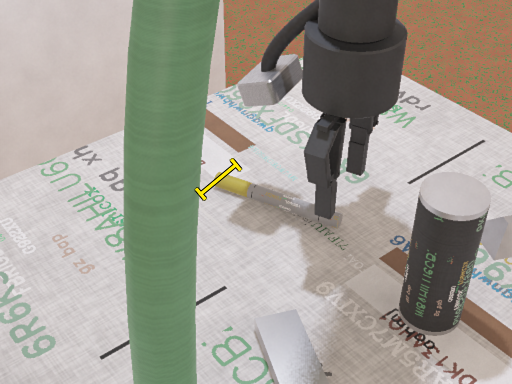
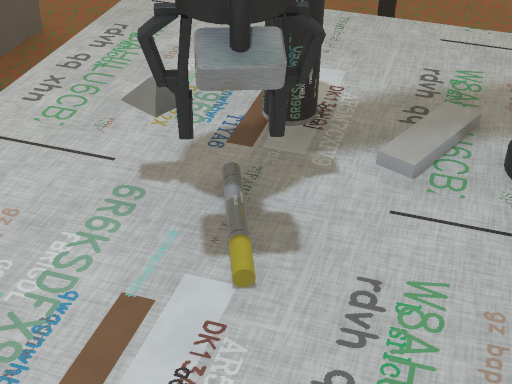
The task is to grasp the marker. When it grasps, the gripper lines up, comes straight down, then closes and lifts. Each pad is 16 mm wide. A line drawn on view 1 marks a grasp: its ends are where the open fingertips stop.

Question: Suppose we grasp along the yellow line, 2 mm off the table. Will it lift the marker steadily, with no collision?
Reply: Yes.
